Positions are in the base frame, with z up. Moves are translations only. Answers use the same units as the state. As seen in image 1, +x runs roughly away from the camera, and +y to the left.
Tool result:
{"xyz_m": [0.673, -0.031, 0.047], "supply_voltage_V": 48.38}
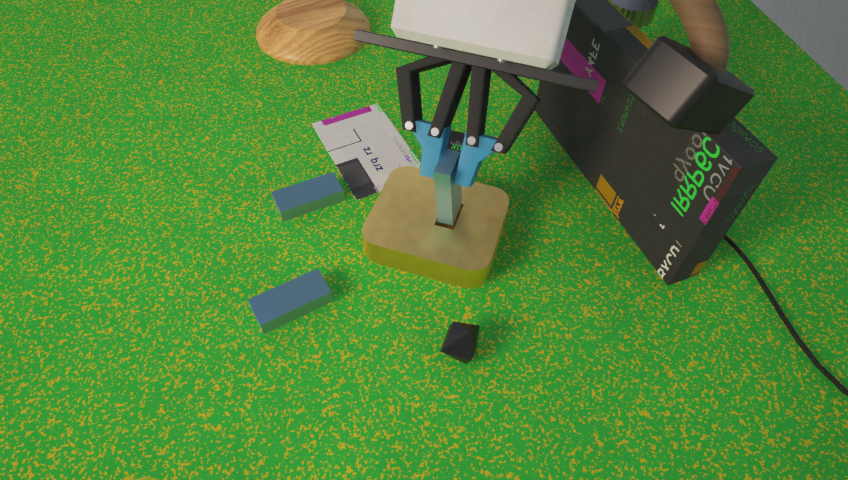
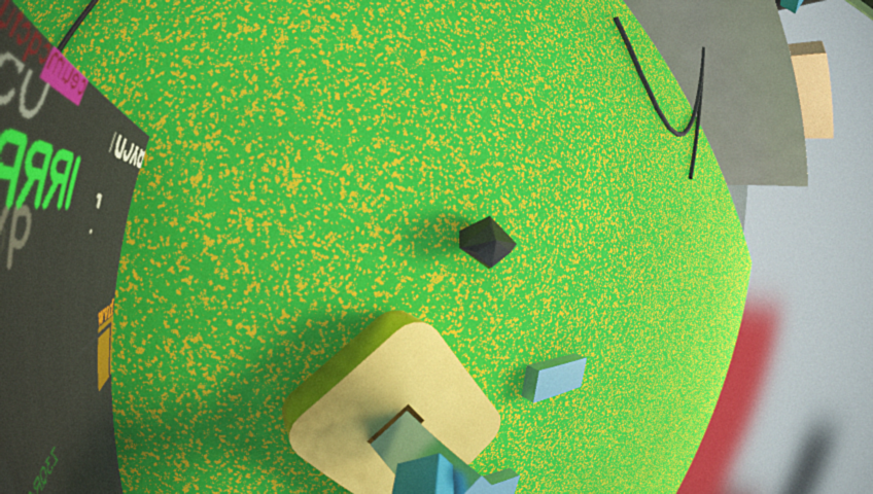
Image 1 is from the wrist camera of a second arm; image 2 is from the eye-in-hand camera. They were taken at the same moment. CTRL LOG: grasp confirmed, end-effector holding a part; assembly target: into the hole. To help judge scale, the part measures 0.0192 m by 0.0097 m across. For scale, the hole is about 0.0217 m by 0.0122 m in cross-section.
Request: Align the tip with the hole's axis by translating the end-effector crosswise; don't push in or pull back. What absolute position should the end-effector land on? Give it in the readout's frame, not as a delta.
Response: [0.672, -0.031, 0.047]
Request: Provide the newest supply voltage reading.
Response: 48.38 V
